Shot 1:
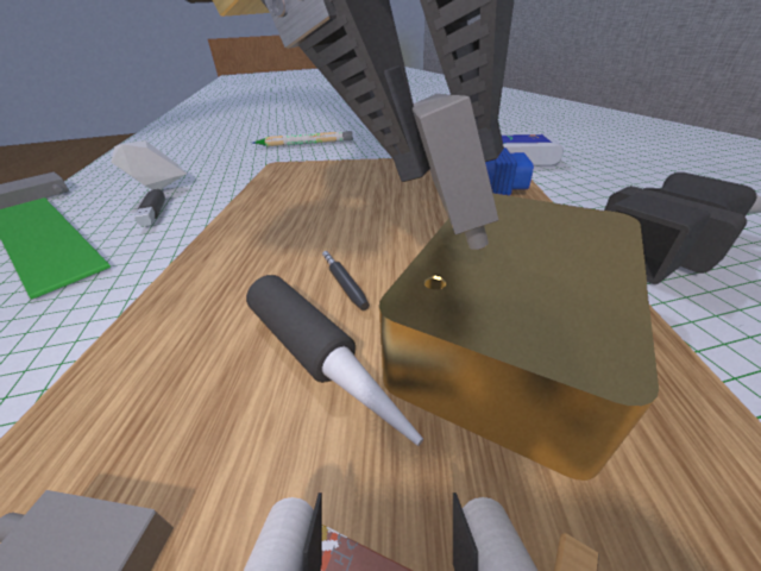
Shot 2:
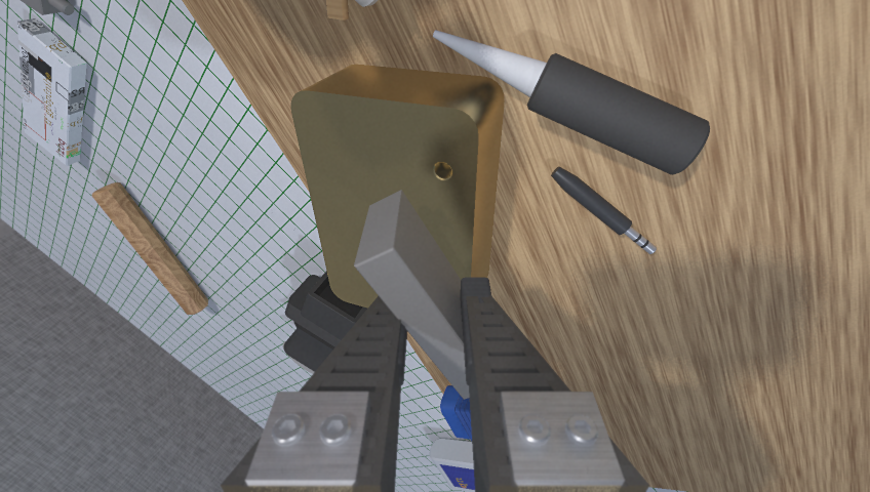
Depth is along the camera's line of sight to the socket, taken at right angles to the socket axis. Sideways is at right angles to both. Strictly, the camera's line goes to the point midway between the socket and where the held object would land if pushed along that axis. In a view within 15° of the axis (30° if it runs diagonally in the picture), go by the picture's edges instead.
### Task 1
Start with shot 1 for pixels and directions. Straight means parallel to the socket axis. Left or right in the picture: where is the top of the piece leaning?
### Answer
Left
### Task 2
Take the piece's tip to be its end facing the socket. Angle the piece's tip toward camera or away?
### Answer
away
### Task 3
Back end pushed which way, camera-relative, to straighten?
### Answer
Toward the camera.
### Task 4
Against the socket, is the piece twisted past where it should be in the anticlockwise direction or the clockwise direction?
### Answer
anticlockwise
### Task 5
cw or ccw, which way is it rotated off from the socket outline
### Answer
ccw
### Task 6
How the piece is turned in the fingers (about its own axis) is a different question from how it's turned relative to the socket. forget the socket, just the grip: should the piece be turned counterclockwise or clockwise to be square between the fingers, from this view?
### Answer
clockwise
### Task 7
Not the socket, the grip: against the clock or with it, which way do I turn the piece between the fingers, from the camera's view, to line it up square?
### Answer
with
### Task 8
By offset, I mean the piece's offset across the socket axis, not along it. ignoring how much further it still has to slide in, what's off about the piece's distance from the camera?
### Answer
it's too far
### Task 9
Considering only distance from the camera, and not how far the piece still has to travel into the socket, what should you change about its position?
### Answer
Move it closer to the camera
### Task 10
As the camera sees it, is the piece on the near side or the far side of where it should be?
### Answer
the far side
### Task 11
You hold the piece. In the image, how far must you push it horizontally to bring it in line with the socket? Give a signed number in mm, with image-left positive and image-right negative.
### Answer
+1 mm
